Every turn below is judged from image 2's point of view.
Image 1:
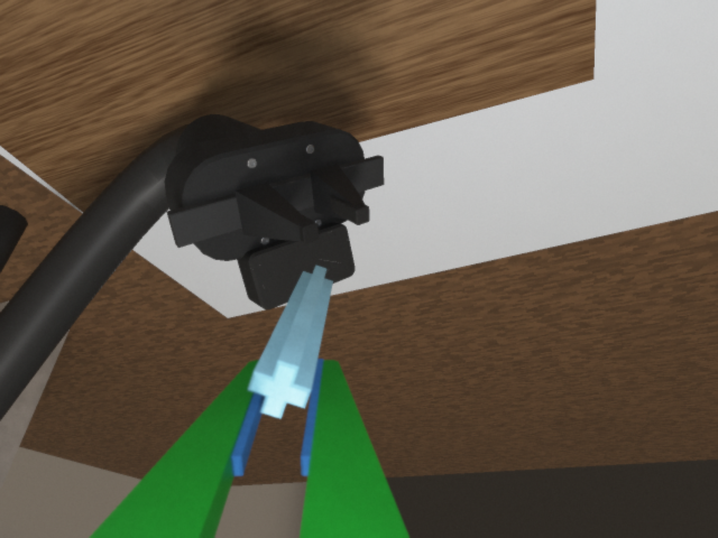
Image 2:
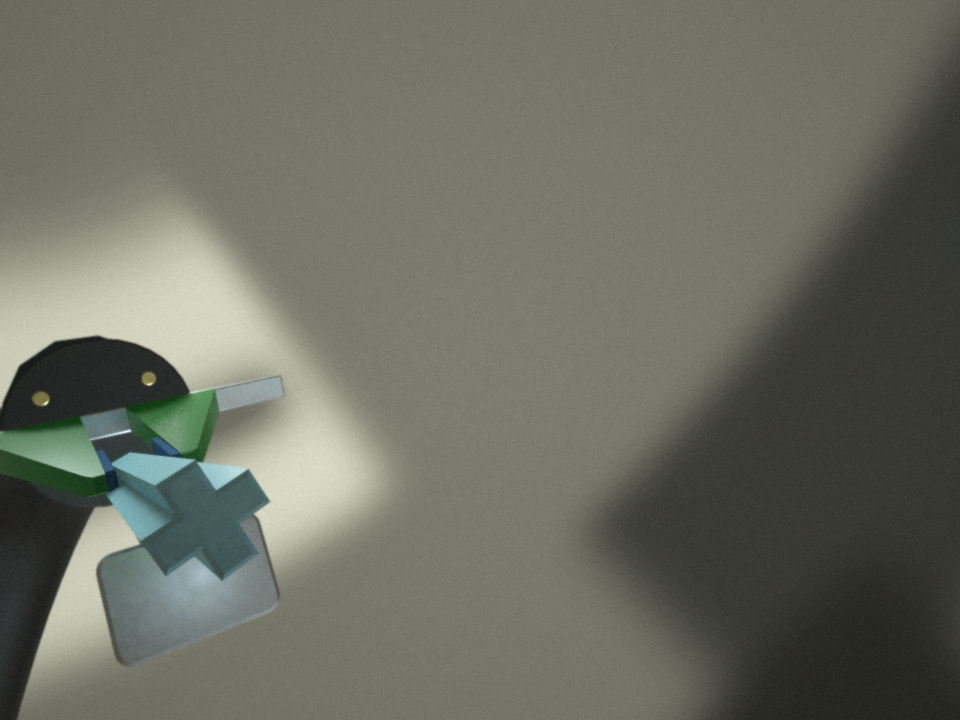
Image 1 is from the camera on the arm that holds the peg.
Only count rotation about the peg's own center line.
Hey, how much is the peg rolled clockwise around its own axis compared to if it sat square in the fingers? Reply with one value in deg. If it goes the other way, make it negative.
-20
